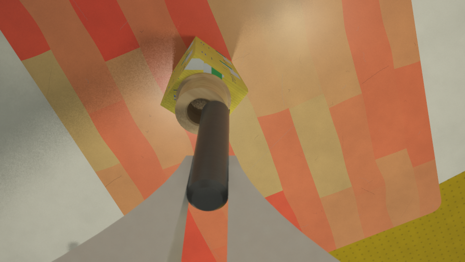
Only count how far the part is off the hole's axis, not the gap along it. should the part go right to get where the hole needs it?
no
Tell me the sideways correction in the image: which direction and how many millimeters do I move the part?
Left, 7.7 mm
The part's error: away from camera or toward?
Toward the camera.
